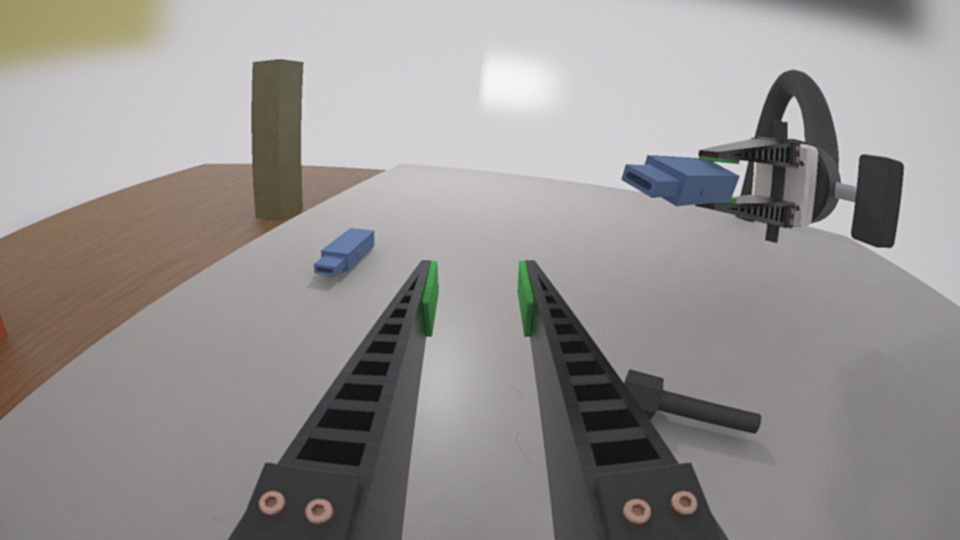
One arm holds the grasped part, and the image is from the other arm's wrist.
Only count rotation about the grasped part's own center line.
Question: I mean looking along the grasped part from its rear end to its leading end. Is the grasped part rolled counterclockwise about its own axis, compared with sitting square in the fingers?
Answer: Yes

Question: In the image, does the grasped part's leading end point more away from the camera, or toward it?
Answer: Toward

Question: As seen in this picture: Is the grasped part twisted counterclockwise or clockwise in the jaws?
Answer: Clockwise
